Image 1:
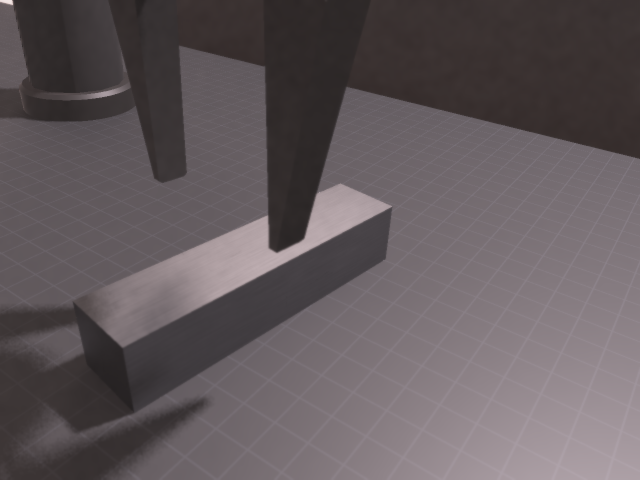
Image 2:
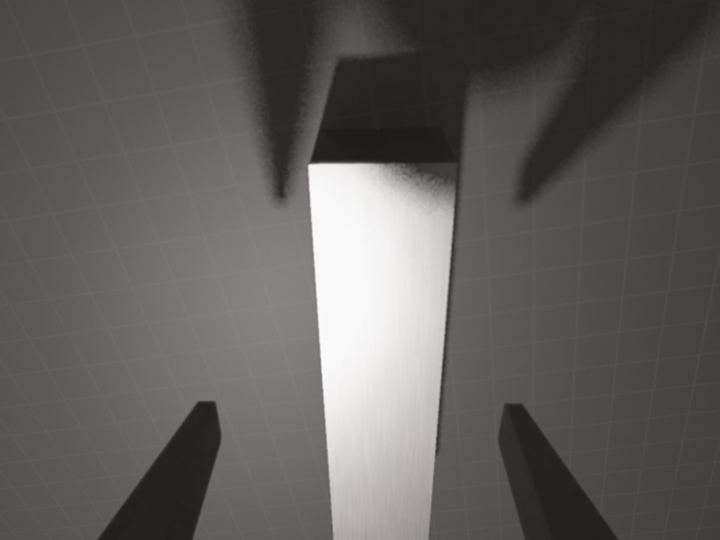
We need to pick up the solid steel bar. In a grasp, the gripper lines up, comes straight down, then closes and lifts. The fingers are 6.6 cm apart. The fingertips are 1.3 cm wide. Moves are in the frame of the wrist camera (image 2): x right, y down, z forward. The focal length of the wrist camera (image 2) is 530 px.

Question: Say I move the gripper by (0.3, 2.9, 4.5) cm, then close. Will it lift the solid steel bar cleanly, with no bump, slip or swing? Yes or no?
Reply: No

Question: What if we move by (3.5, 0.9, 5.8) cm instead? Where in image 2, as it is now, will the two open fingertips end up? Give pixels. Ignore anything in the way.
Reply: (365, 395) and (557, 397)
